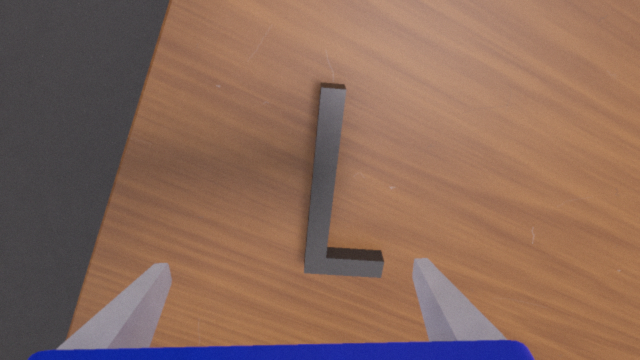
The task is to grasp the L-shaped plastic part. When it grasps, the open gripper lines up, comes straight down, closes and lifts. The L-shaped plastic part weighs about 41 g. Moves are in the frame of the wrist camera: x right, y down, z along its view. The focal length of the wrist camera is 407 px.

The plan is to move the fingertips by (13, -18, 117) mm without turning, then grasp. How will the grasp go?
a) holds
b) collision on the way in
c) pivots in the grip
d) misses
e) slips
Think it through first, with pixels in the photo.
Open fingertips: (247, 210) and (394, 208)
Their height above the table: 11 mm
Way in: clear.
The fingers overlap it by 4 mm from their tips.
Width at the pads: 16 mm
Once gripped, the pads press on it head-on.
Weight: about 41 g
Center of mass: (330, 206), 8 mm horizontally from the middle of where it's gripped
The pads can hold that.
Answer: a

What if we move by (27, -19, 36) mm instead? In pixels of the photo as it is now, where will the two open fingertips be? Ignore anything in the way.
(246, 219) and (449, 216)

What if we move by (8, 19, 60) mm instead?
(220, 280) and (402, 277)
